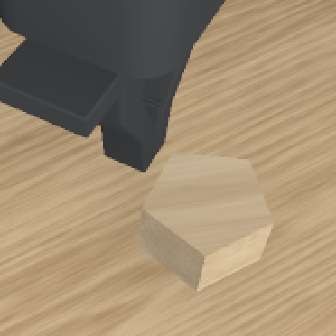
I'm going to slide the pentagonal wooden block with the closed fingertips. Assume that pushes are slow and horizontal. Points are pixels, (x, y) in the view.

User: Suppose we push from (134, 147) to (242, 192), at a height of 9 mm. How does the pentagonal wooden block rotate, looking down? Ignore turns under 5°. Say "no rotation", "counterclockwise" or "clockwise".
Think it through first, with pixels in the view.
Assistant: In the view, it goes mostly right.
The center of mass is at (204, 218).
The push's line passes above the center of mass.
Pushing right, above the center of mass, turns it clockwise.
Answer: clockwise
